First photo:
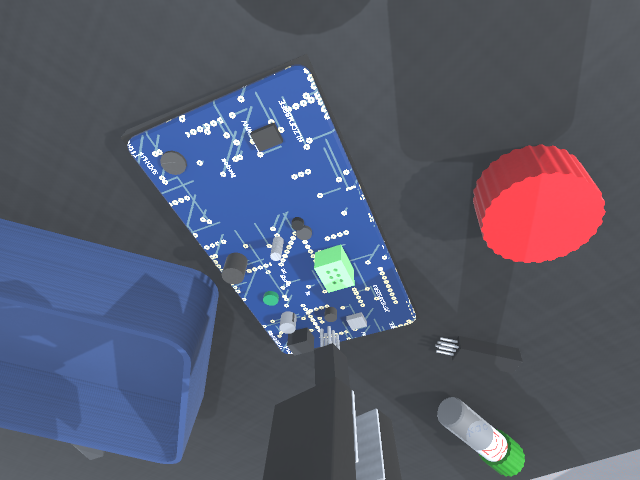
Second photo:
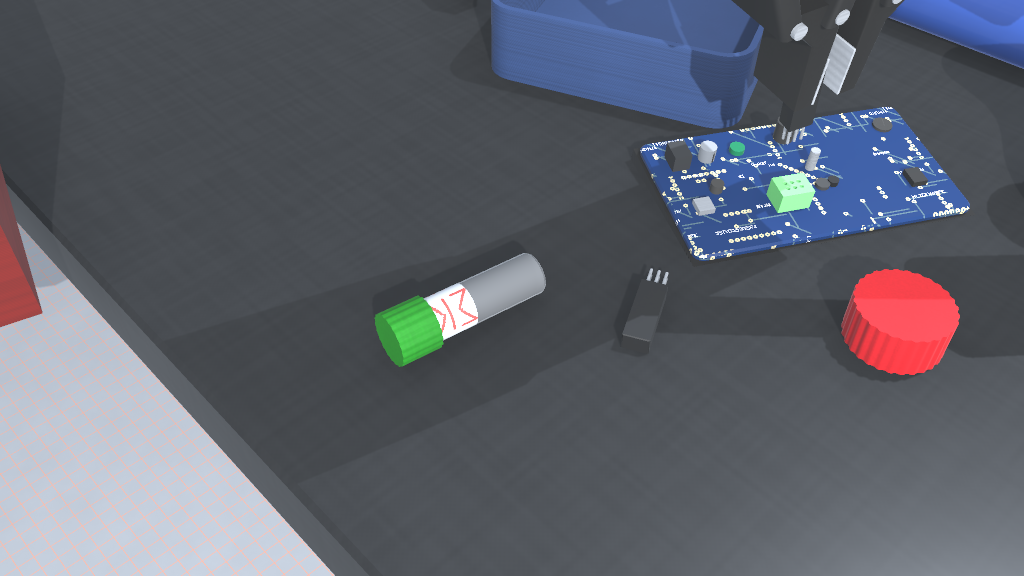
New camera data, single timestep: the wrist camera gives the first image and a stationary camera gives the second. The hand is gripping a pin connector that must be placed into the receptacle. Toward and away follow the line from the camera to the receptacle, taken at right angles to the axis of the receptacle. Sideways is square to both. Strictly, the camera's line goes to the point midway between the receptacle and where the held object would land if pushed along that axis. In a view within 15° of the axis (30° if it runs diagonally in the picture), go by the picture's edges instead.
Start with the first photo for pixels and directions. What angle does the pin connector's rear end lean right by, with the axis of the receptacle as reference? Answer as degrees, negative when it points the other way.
4
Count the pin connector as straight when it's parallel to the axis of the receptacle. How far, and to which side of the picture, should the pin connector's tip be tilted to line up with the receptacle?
4° to the right
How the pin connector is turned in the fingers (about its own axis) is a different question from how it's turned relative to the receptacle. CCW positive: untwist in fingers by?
+9°
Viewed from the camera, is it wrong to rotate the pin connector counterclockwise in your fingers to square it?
No
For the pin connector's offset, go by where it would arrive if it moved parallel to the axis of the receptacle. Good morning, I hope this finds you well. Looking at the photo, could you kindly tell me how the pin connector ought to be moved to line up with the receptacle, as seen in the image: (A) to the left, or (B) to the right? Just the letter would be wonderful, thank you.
B
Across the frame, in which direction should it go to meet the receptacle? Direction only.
right
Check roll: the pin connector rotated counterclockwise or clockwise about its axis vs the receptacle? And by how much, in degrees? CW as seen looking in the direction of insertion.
7 degrees counterclockwise
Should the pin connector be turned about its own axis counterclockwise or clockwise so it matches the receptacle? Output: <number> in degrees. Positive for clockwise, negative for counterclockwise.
7
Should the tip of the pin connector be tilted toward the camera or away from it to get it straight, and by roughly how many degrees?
Away from the camera, 5°
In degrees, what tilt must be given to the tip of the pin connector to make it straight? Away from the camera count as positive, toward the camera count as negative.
+5°
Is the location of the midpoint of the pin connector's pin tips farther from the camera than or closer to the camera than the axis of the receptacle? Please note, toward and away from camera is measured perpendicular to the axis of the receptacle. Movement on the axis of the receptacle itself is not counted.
Farther
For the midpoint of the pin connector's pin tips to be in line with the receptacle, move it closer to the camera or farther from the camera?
Closer
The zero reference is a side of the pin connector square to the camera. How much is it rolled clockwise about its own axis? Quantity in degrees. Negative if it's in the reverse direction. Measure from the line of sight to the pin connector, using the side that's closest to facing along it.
-27
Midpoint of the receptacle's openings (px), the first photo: (334, 276)
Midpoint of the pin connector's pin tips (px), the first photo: (329, 332)
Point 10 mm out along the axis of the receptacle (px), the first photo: (334, 299)
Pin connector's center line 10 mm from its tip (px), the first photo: (331, 362)
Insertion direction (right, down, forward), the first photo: [0.03, -0.60, 0.80]
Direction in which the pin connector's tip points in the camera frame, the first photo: [-0.04, -0.67, 0.74]
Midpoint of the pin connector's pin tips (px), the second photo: (791, 138)
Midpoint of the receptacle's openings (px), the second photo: (793, 184)
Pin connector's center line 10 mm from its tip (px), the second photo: (797, 116)
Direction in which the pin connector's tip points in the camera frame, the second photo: [0.06, 0.60, 0.80]
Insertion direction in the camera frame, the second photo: [-0.03, 0.64, 0.77]
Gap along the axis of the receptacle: 18.8 mm
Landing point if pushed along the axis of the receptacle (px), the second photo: (777, 179)
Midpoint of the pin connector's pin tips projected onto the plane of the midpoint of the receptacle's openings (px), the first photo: (330, 288)
